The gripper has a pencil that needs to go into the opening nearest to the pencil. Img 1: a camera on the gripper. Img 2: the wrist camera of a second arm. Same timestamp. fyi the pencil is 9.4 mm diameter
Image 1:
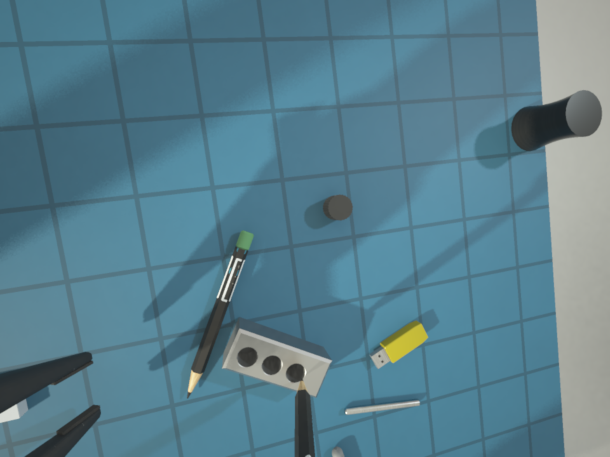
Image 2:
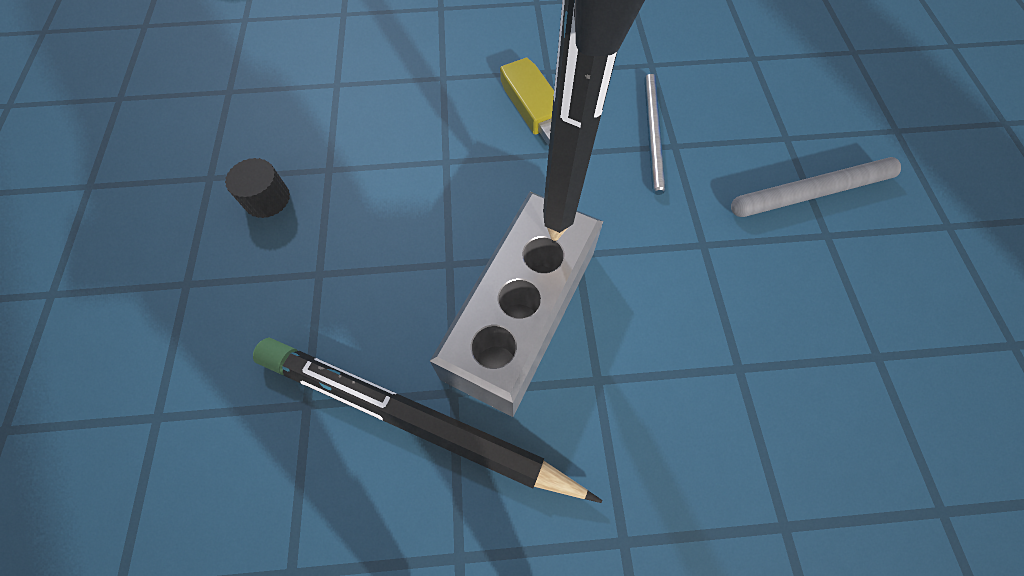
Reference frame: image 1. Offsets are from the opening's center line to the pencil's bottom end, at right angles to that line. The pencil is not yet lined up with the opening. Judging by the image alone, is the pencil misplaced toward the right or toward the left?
Toward the right
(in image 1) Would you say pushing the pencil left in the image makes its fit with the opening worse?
No
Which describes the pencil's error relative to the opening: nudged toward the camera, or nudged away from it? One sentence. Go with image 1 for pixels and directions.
It's nudged away from the camera.
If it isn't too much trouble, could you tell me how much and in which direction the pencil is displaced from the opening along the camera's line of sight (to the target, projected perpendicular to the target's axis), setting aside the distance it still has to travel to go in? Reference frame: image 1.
4.2 mm away from the camera
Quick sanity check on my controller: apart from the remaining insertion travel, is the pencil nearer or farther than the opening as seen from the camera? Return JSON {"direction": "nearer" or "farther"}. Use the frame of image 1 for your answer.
{"direction": "farther"}
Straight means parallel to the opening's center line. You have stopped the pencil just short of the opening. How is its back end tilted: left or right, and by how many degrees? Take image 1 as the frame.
Left, 9.5°
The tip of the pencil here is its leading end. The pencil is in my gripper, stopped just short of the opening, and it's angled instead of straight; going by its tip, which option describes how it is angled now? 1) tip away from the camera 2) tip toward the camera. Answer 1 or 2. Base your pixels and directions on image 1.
1
